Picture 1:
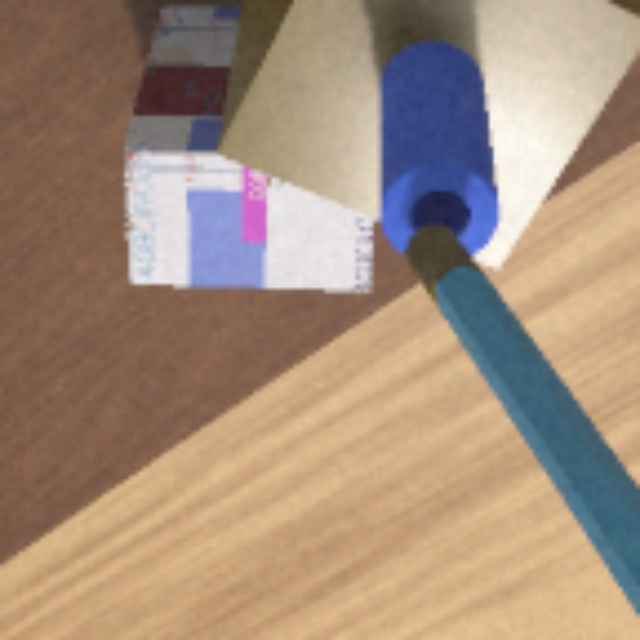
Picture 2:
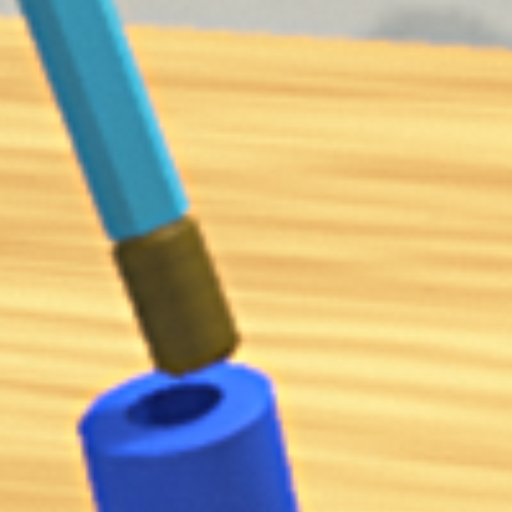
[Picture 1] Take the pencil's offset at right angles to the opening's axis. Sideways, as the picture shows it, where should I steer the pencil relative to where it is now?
Further right
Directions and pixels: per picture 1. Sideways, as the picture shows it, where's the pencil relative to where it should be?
Too far left
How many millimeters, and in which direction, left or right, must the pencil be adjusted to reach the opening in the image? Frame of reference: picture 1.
1.7 mm, right
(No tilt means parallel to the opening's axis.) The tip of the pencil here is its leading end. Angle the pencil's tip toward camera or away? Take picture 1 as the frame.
toward
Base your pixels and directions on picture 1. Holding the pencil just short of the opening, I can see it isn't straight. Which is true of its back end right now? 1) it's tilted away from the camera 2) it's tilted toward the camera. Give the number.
2
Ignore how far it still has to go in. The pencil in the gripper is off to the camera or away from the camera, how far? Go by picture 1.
Away from the camera, 2.5 mm.
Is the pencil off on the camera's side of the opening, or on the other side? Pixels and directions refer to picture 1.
the other side
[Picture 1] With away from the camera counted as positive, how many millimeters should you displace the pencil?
-2.5 mm
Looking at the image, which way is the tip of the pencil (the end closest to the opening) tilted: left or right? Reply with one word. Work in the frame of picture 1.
left
